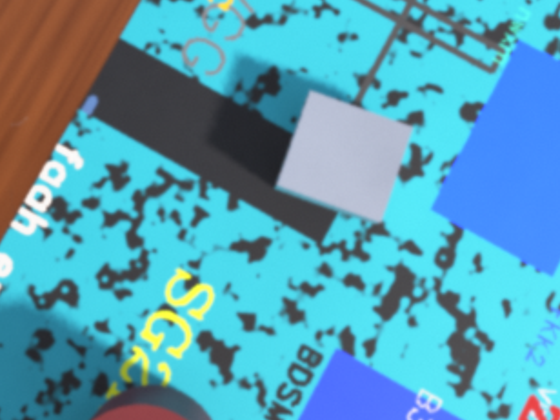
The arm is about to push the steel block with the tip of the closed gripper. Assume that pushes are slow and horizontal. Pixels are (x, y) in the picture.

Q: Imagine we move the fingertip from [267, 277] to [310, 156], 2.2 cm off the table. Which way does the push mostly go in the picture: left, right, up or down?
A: up

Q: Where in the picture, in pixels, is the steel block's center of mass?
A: [341, 158]

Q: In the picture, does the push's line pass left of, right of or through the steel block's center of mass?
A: Left of it

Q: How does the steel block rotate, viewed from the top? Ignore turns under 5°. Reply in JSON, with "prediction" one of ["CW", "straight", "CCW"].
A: {"prediction": "CW"}
